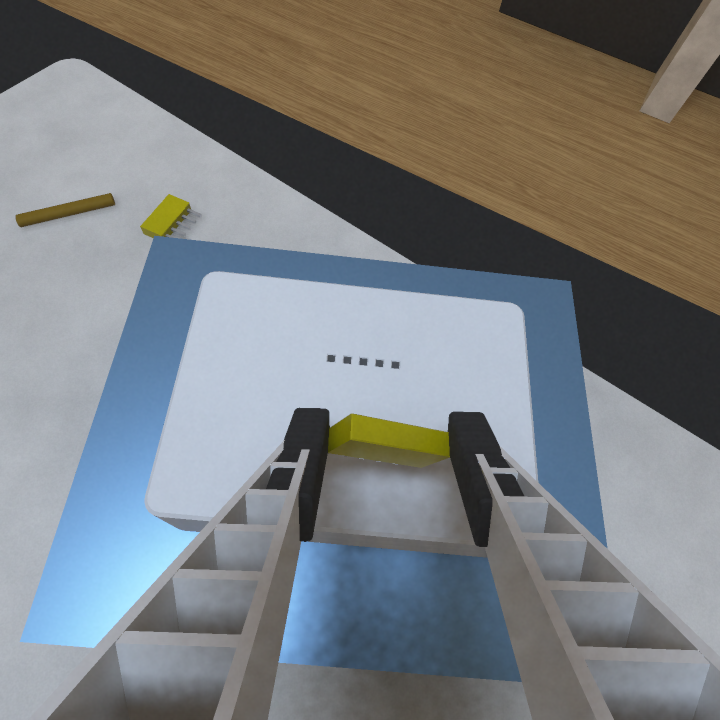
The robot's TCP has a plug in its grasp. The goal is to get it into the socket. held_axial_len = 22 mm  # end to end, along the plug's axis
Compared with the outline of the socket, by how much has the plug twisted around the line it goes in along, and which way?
Anticlockwise, 3°.
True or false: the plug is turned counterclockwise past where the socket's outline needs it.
True
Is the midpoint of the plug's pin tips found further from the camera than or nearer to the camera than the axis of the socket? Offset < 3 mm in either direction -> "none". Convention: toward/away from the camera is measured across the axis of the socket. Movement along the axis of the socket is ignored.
Nearer
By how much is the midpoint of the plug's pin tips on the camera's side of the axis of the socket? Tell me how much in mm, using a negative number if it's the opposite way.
32.8
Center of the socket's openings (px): (363, 361)
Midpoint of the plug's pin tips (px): (361, 456)
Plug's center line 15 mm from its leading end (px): (389, 442)
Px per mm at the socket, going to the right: 3.2
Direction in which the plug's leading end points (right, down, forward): [-0.44, 0.37, 0.82]
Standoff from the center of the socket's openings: 10.9 mm
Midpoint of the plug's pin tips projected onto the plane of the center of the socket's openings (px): (358, 466)
